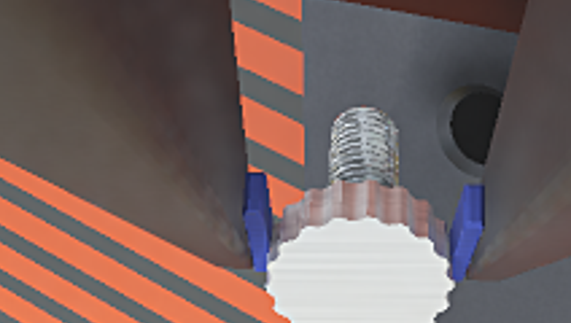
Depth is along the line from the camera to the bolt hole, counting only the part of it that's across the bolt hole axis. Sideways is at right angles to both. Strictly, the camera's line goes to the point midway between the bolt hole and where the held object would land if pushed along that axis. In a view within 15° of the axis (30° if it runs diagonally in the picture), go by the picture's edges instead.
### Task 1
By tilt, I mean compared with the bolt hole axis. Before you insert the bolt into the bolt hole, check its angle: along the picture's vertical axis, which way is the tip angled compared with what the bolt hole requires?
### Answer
Up

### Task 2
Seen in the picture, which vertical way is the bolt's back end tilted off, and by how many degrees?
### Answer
Down, 31°

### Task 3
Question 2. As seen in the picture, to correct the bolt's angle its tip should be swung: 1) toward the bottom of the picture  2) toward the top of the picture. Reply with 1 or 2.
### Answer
1

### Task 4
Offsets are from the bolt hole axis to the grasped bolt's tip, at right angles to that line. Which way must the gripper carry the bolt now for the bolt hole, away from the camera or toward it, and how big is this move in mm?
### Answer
Toward the camera, 7.0 mm.

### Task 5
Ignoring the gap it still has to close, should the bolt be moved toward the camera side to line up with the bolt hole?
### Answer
Yes

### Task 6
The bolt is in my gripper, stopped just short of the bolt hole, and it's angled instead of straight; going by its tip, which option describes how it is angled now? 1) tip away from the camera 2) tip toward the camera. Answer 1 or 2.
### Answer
1

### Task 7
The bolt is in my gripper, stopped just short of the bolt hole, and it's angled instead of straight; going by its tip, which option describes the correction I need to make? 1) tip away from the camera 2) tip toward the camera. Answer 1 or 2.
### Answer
2

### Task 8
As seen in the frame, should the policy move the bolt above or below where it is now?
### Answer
Below
